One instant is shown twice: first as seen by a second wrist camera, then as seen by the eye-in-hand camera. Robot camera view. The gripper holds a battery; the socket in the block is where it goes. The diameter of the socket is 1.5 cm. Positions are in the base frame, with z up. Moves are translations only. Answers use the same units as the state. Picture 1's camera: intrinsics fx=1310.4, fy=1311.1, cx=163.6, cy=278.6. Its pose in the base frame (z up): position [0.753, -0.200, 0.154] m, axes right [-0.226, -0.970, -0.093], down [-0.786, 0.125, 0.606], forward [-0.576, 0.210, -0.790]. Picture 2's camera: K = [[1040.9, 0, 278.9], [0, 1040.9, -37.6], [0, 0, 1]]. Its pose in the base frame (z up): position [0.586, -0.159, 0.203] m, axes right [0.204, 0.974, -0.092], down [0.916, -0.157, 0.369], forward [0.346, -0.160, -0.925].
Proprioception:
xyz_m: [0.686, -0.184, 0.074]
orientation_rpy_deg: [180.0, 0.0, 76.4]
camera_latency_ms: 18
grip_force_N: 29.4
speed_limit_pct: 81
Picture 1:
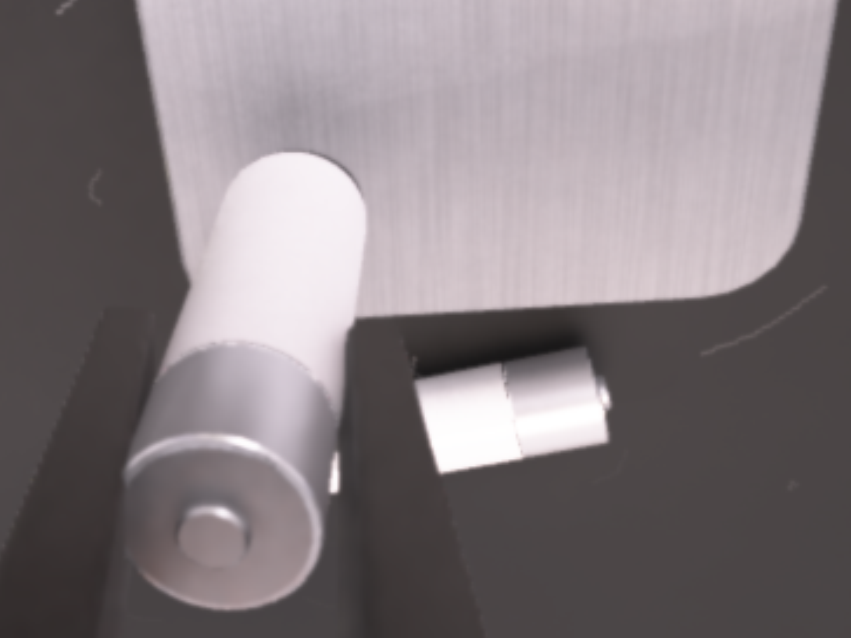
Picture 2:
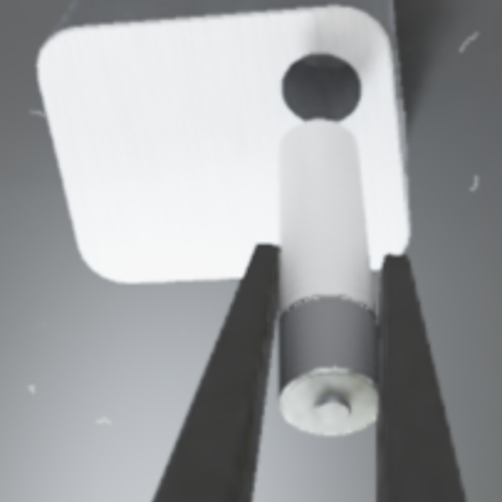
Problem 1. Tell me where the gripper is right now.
[0.686, -0.184, 0.074]

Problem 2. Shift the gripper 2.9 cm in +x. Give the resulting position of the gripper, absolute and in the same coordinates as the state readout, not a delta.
[0.715, -0.184, 0.074]

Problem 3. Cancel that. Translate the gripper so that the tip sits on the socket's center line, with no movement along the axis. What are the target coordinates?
[0.680, -0.183, 0.074]
